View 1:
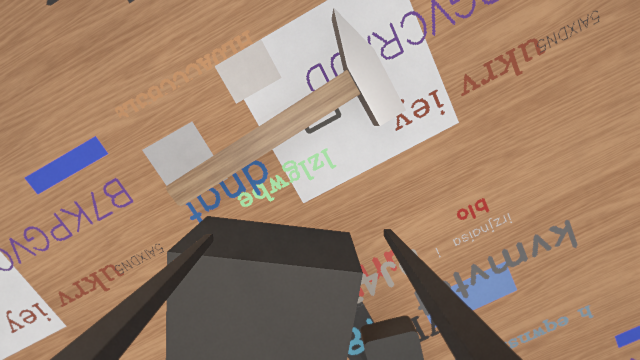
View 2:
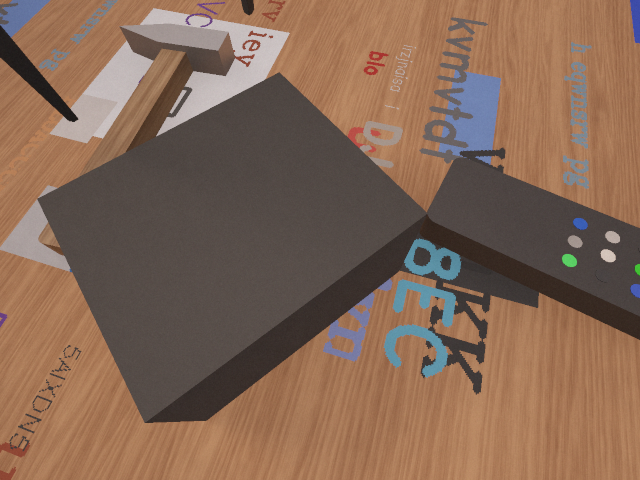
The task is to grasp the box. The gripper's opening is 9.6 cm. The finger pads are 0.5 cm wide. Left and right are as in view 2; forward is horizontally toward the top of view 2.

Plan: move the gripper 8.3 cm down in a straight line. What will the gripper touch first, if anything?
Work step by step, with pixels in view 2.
Path of the gripper's tip: (169, 60) to (217, 169)
Height above the table: 7.5 cm to -0.8 cm
After 7.5 cm, a finger hits the table at (266, 120).
Answer: The table
